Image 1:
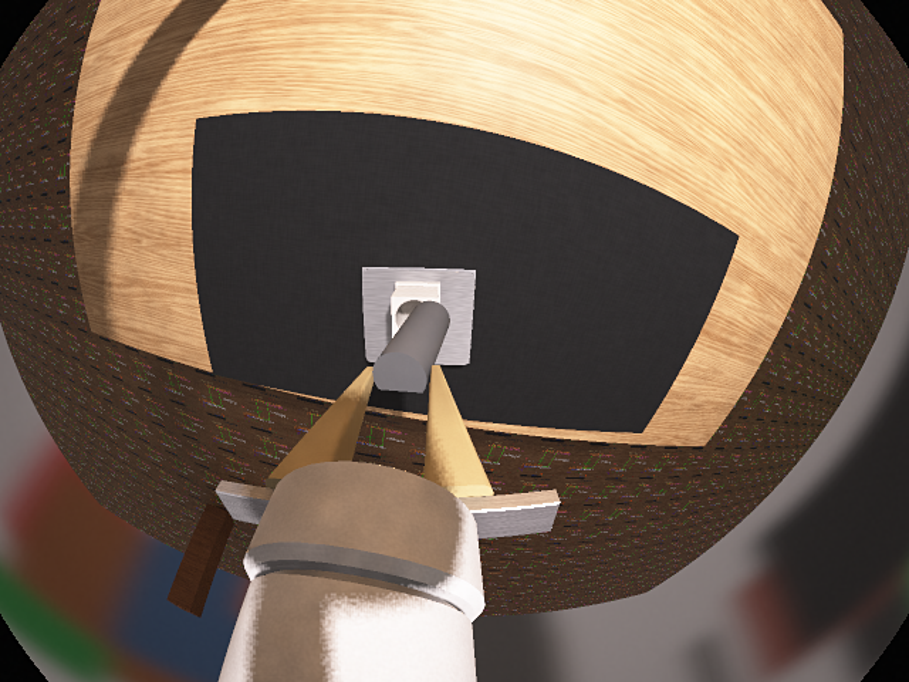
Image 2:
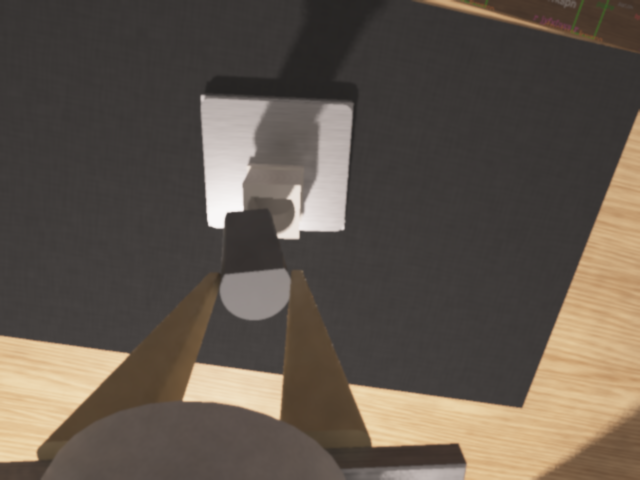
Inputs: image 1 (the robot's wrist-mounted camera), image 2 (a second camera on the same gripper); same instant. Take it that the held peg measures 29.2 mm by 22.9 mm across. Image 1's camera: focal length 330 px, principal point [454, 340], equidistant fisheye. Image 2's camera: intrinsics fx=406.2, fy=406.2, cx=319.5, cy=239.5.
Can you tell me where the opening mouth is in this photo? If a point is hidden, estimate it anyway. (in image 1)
[414, 319]
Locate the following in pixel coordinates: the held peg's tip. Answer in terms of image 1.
[430, 319]
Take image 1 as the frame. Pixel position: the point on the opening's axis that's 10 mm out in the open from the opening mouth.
[413, 323]
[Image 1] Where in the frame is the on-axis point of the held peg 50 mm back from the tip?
[414, 349]
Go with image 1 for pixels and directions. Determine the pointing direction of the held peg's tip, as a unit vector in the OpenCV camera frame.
[0.13, -0.41, 0.90]
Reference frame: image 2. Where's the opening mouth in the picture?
[271, 211]
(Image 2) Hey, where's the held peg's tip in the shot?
[248, 223]
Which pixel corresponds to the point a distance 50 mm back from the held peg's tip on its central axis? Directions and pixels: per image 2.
[252, 256]
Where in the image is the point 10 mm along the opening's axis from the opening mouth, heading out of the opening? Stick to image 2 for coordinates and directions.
[270, 217]
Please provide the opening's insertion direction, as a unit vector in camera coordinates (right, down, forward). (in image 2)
[-0.04, -0.40, 0.92]
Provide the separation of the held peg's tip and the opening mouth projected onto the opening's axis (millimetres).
10.5 mm
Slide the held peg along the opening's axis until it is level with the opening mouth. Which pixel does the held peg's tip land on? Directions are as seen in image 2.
[250, 217]
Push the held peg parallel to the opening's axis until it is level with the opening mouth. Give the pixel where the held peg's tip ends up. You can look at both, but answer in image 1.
[430, 314]
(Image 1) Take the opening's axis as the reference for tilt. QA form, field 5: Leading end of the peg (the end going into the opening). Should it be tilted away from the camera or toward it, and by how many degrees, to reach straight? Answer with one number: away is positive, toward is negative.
3°
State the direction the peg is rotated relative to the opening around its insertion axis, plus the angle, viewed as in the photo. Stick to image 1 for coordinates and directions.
counterclockwise, 4°
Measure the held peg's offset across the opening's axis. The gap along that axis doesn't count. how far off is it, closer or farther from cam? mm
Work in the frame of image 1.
closer, 5.7 mm
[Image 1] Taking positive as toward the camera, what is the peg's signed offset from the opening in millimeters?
+5.7 mm
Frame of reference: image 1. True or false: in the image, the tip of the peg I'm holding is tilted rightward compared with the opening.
True
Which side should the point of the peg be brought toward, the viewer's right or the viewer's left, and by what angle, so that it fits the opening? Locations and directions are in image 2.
The viewer's right, 9°
